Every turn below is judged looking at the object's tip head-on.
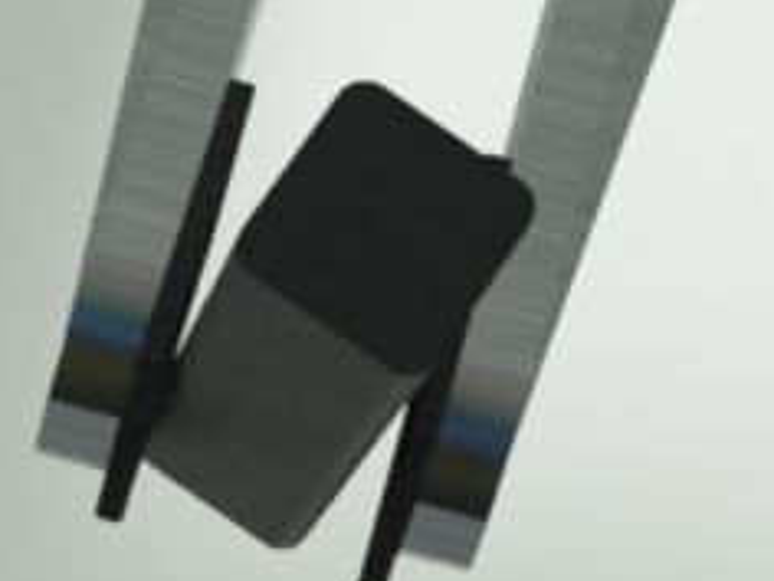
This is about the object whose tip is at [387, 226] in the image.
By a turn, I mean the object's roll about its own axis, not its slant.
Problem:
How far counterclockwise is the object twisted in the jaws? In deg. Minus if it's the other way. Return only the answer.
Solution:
-18
